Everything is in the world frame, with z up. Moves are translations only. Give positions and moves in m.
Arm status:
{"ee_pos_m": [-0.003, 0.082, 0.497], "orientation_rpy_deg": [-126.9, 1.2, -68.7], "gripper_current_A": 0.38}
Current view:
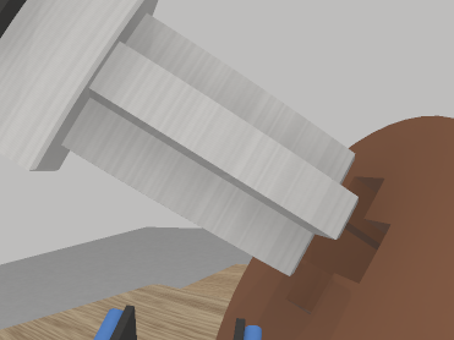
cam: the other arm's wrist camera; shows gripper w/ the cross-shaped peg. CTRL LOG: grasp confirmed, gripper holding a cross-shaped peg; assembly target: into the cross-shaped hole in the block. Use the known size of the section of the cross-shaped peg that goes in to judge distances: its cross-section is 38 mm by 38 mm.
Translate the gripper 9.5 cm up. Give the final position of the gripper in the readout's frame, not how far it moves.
[-0.003, 0.082, 0.592]
